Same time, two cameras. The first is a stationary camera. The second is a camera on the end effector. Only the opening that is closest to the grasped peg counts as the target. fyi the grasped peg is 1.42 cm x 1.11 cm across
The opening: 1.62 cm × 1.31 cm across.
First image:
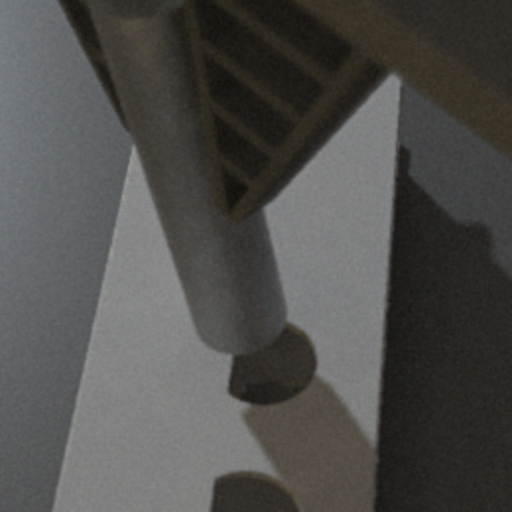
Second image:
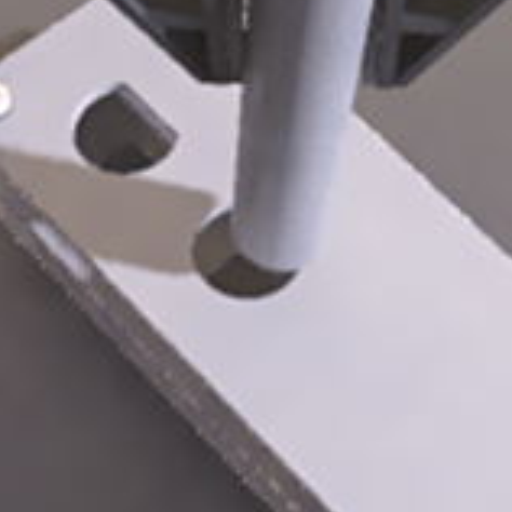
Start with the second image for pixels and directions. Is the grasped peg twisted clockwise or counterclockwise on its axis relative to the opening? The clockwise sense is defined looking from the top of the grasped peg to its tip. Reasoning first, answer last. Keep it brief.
Across its tip, its midline runs from (242, 232) to (320, 221)
Matched to the opening, that would run from (252, 248) to (311, 206)
So it's rolled about 29° clockwise
Final answer: Clockwise

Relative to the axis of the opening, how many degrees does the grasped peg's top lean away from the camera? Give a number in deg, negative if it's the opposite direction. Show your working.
Tip at (282, 227)
30 mm back along its center line: (302, 85)
If it were straight, that would be at (278, 100)
The difference has a component of 14.8 px away from the camera
At about 7.26 px/mm, that's 14.8 / 7.26 = 2.0 mm
Its top leans asin(2.0 / 30) = 4° that way, so its tip points toward the camera
Final answer: 4
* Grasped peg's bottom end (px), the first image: (240, 316)
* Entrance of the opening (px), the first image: (264, 360)
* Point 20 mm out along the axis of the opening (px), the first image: (259, 279)
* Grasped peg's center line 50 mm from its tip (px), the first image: (170, 65)
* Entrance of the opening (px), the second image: (247, 249)
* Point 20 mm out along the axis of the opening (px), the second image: (241, 175)
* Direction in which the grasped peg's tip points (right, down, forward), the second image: [-0.14, 0.43, 0.89]
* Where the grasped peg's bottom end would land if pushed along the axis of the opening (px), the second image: (282, 248)
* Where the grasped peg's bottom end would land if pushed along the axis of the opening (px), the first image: (243, 341)
